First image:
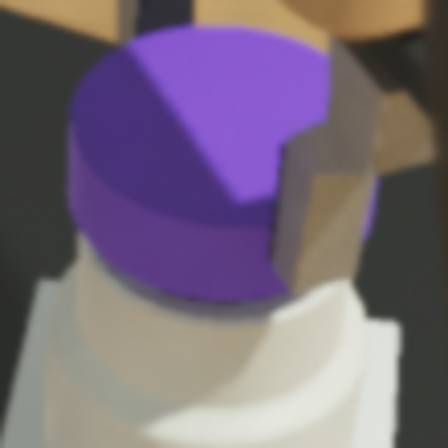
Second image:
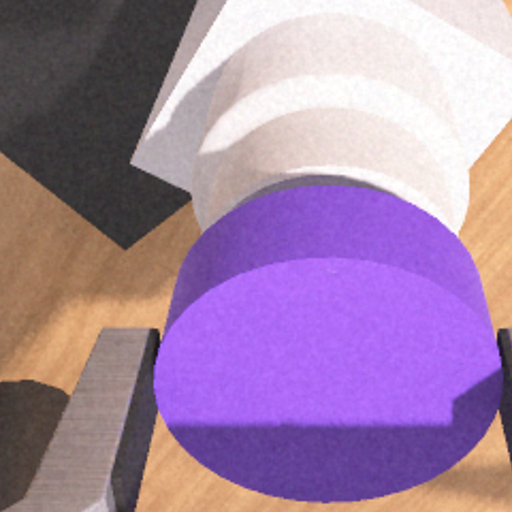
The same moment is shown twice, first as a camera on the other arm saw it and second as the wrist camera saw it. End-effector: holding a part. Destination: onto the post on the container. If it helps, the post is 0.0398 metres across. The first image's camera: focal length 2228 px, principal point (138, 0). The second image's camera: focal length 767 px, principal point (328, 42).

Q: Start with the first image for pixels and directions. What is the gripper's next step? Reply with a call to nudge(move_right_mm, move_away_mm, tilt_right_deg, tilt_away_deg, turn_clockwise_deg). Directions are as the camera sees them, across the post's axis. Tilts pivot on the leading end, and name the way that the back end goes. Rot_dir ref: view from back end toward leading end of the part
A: nudge(0.1, -0.1, 0, 0, 0)

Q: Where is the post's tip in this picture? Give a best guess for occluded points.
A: (217, 225)

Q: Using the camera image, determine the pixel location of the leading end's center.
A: (220, 194)

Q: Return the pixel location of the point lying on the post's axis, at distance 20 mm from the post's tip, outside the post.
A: (227, 118)

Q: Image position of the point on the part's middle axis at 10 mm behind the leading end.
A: (224, 141)

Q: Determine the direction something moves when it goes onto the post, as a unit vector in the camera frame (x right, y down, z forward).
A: [-0.05, 0.80, 0.60]

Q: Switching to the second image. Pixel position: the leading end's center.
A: (328, 309)

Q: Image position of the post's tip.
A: (329, 281)

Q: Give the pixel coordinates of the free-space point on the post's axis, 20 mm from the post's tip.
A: (329, 395)

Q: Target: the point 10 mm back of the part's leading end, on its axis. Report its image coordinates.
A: (328, 367)

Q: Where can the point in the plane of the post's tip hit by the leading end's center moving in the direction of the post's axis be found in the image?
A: (328, 280)

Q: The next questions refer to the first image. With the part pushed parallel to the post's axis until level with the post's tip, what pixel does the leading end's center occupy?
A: (217, 224)
